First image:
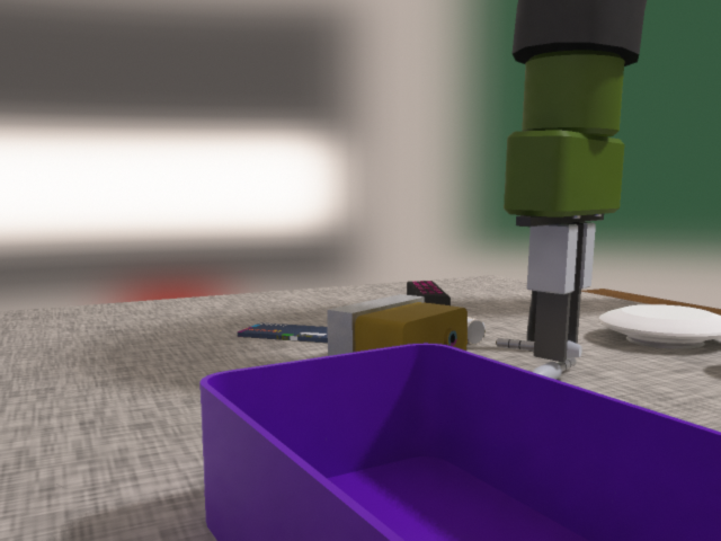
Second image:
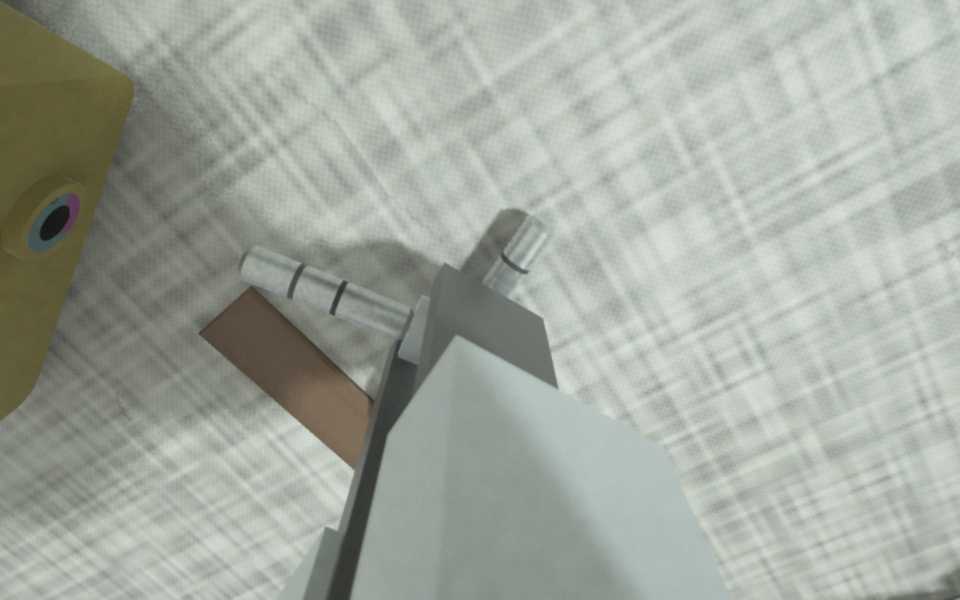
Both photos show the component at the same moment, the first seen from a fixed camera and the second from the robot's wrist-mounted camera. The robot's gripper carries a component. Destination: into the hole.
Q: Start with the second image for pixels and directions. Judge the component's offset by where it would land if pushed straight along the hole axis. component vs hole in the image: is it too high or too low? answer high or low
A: high
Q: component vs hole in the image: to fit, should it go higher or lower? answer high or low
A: low
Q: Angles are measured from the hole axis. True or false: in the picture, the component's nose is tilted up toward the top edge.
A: False
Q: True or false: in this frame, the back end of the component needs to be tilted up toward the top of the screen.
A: False
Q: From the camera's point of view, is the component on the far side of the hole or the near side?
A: The near side
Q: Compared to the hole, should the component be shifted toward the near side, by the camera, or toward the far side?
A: Toward the far side, 5.0 mm.
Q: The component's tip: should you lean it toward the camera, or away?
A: toward
